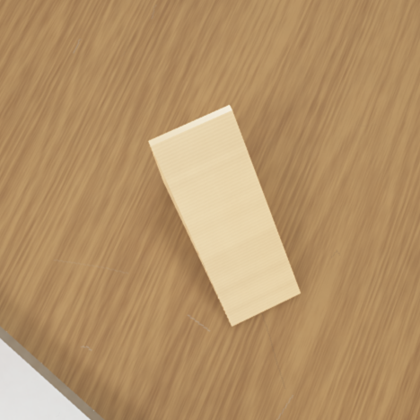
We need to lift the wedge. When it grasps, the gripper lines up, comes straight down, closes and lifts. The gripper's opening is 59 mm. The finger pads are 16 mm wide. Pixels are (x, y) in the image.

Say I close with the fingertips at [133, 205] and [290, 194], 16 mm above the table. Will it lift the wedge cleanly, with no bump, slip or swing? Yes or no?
Yes
